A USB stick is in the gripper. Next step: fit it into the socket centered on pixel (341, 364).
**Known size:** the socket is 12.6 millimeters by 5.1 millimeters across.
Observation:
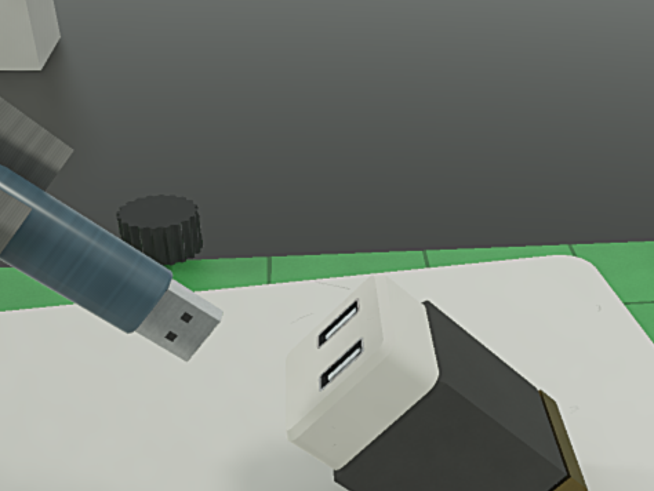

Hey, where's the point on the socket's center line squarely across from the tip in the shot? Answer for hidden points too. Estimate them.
(247, 297)
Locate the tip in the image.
(205, 337)
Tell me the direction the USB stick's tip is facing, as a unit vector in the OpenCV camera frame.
[0.73, 0.52, 0.44]
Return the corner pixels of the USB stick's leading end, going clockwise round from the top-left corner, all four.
(224, 310), (221, 321), (187, 363), (190, 352)
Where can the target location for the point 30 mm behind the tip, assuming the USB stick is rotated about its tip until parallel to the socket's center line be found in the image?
(71, 247)
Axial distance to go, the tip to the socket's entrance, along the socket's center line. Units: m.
0.0245 m
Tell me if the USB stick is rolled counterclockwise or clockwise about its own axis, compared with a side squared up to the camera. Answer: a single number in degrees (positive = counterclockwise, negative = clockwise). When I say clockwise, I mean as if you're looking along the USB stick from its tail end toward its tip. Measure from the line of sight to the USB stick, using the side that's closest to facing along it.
-28
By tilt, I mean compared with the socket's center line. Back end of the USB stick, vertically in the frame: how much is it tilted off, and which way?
3°, down
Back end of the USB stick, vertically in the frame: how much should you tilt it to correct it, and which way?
3°, up
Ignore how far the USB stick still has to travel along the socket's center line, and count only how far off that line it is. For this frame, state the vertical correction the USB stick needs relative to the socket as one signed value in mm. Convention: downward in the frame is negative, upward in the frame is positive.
+11.1 mm
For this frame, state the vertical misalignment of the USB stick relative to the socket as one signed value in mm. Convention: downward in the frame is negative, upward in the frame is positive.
-11.1 mm
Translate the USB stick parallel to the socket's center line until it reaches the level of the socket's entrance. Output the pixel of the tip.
(300, 400)
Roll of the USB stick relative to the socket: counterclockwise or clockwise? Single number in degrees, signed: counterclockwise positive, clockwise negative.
1
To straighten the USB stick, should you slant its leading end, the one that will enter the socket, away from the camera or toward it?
away
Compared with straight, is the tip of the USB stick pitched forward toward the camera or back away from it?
The tip is pitched forward toward the camera.
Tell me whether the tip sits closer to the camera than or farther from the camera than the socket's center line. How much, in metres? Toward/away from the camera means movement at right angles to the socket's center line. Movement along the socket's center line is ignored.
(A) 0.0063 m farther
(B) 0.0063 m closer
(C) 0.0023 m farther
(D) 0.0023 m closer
A
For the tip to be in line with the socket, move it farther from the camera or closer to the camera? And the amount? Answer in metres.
closer, 0.0063 m
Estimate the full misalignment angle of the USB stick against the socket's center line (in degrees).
7°
